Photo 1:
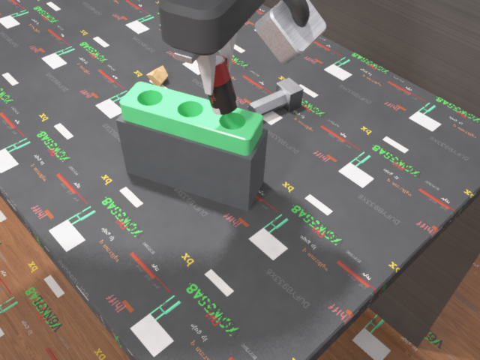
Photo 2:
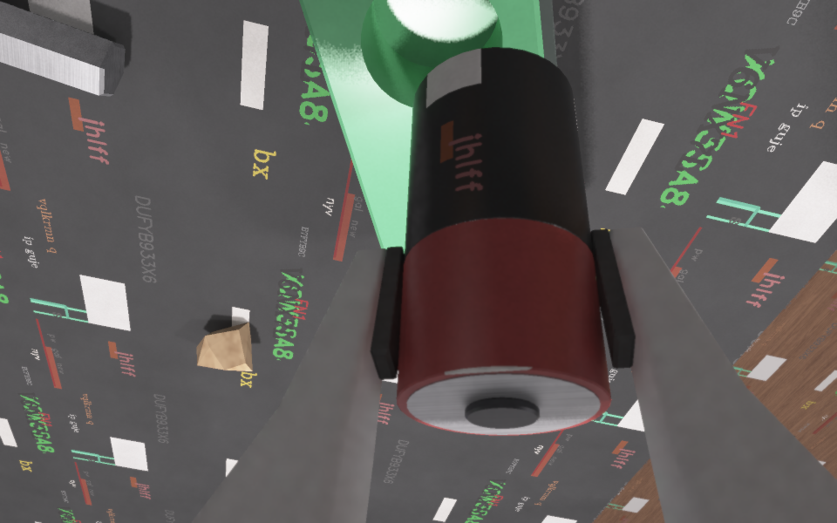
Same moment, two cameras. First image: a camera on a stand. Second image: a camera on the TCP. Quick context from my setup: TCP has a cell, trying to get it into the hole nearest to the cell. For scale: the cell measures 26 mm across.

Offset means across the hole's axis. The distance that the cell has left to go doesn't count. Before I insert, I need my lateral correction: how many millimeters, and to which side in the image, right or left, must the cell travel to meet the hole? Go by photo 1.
6.8 mm, right
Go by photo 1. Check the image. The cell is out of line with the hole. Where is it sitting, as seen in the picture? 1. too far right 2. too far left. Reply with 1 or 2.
2
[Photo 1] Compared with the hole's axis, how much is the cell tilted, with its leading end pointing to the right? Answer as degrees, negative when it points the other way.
16
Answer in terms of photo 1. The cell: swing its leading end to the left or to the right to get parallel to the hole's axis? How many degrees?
Left, 16°
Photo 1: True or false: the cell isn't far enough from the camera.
True
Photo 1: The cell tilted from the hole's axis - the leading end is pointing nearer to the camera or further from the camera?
Nearer
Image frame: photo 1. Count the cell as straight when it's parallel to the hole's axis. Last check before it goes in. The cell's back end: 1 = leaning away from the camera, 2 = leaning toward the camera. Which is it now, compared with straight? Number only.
1
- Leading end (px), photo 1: [225, 108]
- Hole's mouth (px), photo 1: [232, 120]
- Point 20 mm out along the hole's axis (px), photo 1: [232, 105]
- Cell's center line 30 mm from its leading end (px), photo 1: [217, 80]
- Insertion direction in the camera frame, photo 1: [-0.02, 0.68, 0.73]
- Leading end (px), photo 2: [492, 109]
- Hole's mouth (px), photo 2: [431, 46]
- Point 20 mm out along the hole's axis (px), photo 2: [425, 93]
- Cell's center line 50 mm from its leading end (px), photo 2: [501, 408]
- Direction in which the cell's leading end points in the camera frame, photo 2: [0.04, -0.86, 0.51]
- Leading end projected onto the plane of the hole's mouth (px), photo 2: [489, 50]
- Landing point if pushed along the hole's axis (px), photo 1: [225, 126]
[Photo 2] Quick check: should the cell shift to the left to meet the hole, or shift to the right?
It should shift to the left.
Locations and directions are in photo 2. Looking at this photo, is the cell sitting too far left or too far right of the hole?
It's sitting too far right.
